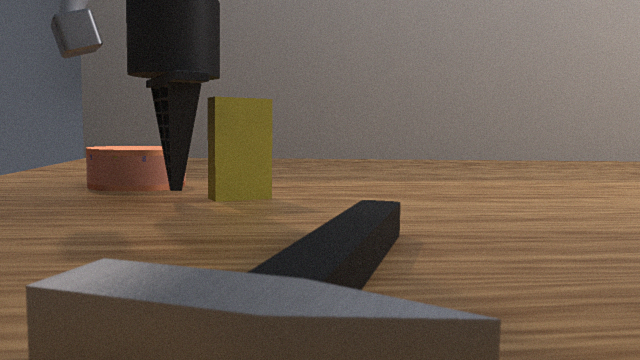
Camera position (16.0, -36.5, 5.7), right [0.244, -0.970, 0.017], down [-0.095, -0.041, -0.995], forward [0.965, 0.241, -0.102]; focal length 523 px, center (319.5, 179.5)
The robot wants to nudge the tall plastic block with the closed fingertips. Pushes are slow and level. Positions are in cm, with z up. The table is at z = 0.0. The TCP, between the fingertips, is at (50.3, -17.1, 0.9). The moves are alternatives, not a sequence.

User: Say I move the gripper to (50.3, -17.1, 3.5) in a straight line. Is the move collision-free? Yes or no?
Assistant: Yes

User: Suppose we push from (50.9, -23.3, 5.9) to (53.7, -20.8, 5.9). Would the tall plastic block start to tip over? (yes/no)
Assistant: yes
